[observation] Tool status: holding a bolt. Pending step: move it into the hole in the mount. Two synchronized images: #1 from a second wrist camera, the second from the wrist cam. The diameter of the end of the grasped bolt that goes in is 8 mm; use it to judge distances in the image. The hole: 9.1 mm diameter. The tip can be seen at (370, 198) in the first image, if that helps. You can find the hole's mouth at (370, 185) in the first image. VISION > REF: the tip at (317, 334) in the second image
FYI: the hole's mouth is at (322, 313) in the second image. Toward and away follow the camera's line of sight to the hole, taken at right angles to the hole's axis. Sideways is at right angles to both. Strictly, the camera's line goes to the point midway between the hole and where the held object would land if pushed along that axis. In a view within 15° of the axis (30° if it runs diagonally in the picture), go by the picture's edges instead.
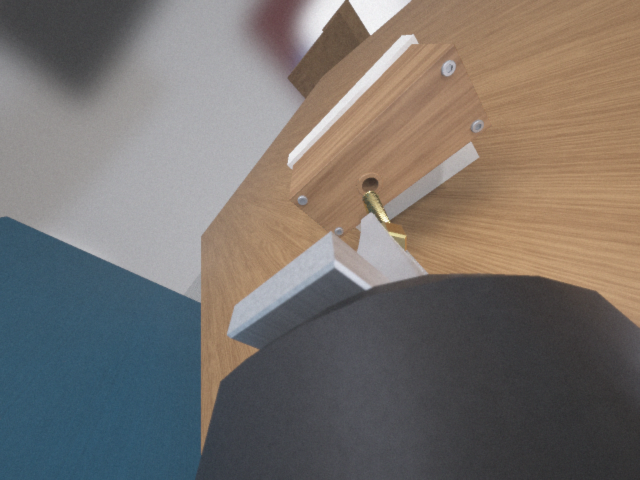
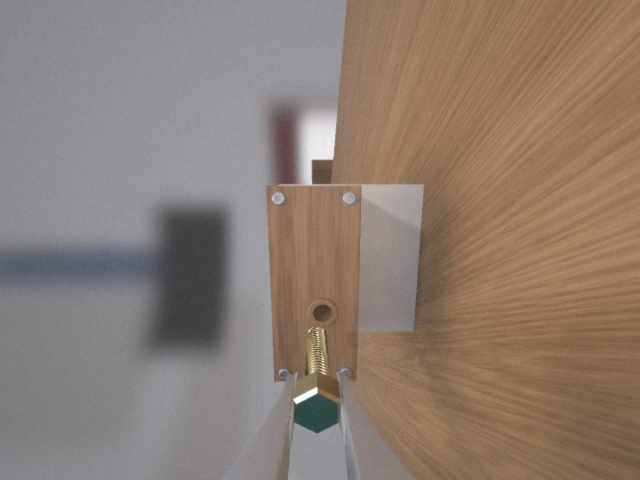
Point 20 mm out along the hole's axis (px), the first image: (378, 204)
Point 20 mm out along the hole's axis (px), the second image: (324, 337)
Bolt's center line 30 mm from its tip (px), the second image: (317, 391)
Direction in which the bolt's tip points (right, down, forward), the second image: [-0.01, -0.18, 0.98]
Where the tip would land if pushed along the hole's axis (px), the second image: (317, 316)
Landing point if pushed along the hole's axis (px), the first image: (364, 184)

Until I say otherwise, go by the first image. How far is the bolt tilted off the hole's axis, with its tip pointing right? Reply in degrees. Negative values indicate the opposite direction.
0

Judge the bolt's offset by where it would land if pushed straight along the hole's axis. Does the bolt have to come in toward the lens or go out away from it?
out

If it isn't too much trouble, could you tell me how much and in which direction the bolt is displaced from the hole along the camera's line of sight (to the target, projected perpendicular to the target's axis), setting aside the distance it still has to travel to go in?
2.0 mm toward the camera
